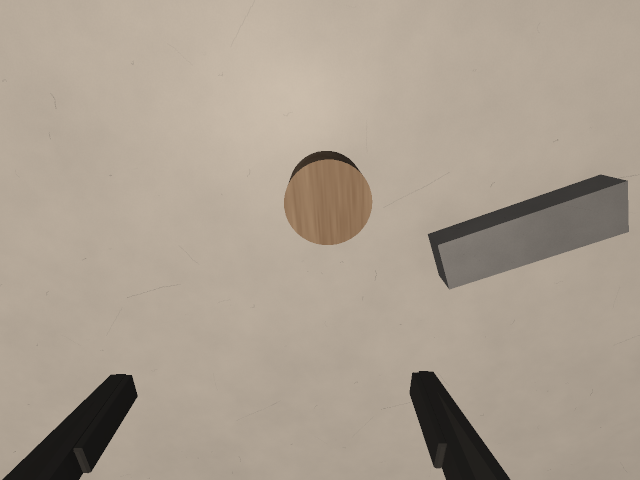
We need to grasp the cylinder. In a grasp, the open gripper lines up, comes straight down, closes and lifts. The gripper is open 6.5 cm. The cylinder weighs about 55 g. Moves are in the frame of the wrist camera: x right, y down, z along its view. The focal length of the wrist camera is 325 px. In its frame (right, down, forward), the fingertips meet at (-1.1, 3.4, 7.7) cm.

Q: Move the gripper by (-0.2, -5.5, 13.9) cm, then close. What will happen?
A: A finger hits the cylinder on the way in.

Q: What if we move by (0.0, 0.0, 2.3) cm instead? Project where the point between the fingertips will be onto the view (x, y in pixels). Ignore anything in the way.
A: (284, 350)

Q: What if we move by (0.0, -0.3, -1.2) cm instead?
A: (265, 395)

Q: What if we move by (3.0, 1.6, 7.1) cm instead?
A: (362, 349)

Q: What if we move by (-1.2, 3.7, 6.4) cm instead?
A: (267, 403)
